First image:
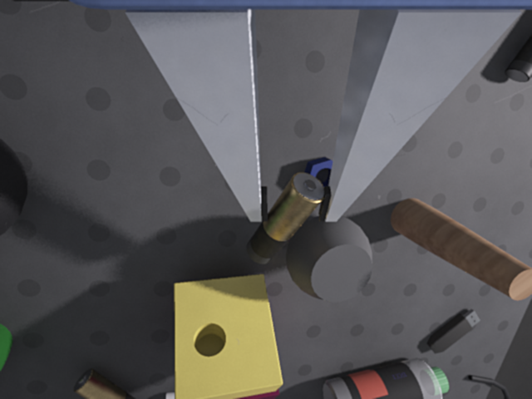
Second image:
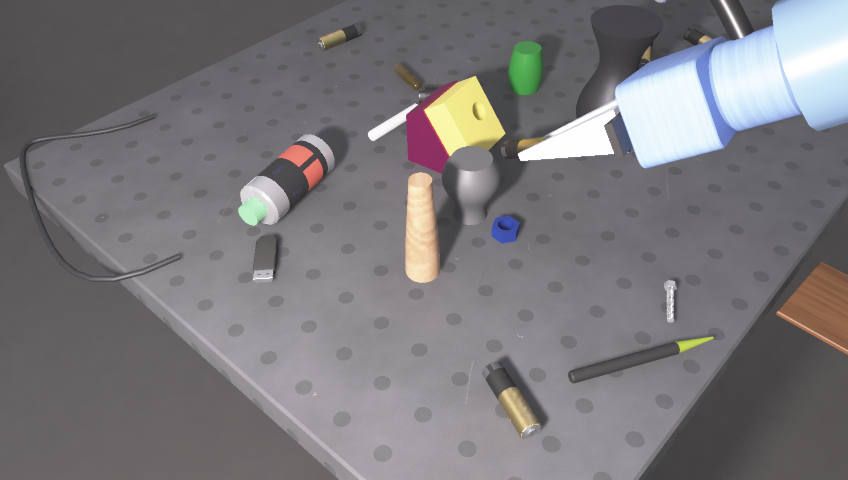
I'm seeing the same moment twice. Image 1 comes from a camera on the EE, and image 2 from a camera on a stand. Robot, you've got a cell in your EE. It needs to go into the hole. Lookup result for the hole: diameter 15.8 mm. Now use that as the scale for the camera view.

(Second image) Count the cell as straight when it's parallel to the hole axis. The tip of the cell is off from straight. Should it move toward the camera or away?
toward
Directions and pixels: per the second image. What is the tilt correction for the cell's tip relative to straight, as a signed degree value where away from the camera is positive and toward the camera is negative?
-14°
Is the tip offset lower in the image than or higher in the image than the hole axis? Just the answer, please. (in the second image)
lower
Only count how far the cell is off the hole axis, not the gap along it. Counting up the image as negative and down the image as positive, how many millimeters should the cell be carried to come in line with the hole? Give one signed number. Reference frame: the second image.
-36.4 mm
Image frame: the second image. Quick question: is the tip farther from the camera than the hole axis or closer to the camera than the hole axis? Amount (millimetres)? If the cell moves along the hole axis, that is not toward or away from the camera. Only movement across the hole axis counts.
14.8 mm closer
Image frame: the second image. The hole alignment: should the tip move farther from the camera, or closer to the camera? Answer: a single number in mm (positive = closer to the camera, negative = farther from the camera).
-14.8
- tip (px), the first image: (260, 250)
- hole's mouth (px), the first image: (210, 339)
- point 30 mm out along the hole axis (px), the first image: (209, 320)
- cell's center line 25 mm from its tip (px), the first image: (281, 222)
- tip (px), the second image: (507, 149)
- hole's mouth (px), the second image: (478, 111)
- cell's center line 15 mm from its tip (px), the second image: (519, 148)
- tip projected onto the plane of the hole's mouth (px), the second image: (479, 157)
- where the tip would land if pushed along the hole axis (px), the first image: (253, 277)
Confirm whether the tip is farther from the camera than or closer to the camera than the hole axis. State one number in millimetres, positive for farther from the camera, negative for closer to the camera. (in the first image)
35.0
